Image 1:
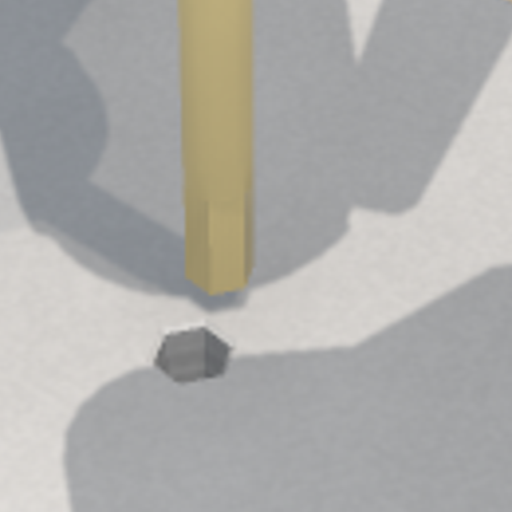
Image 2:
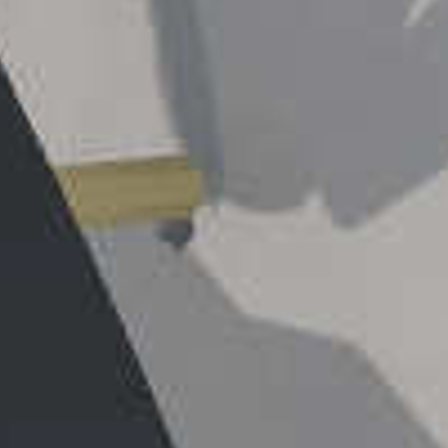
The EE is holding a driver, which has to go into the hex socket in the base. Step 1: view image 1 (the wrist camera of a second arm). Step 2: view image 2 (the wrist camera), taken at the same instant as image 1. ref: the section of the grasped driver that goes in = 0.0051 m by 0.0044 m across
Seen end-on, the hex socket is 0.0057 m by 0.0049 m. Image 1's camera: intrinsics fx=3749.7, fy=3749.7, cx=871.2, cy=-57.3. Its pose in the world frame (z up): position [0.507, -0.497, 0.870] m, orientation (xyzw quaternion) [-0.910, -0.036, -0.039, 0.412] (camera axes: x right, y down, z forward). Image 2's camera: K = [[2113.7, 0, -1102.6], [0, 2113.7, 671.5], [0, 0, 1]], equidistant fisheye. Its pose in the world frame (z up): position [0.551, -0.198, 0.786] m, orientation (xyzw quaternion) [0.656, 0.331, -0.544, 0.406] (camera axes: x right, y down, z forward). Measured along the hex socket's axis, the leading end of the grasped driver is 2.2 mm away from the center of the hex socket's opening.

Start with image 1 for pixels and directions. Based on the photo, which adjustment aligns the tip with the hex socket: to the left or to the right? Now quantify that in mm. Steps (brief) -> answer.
Tip at (220, 273), hex socket at (192, 351)
Gap along the axis ≈ 2.2 mm
Pushed straight in, it lands at (220, 294)
Its miss has a component of 29.8 px to the right
Scale that way ≈ 13.99 px/mm
Offset = 29.8 / 13.99 = 2.1 mm
Answer: 2.1 mm left

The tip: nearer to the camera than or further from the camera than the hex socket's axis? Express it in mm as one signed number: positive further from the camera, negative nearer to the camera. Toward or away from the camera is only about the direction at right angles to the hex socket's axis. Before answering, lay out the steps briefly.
Image 1: tip at (220, 273), hex socket at (192, 351)
Image 2: tip at (189, 186), hex socket at (171, 217)
Let g be the gap along the axis, d the offset away from image 1's camera, and s the offset to the right in image 1
s ≈ 2.1 mm
In image 1 it looks 5.6 mm out along the axis: 0.67 g + 0.74 d = 5.6
In image 2 it looks -1.8 mm out along the axis: 0.76 g - 0.46 d - 0.46 s = -1.8
Solving: g = 2.2 mm, d = 5.5 mm
Answer: 5.5
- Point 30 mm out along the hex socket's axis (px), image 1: (184, 48)
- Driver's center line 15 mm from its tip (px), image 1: (217, 126)
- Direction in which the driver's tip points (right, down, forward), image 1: [-0.10, 0.75, 0.66]
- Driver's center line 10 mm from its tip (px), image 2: (97, 195)
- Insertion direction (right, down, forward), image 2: [0.98, -0.17, 0.08]
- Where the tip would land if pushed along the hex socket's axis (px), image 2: (208, 184)
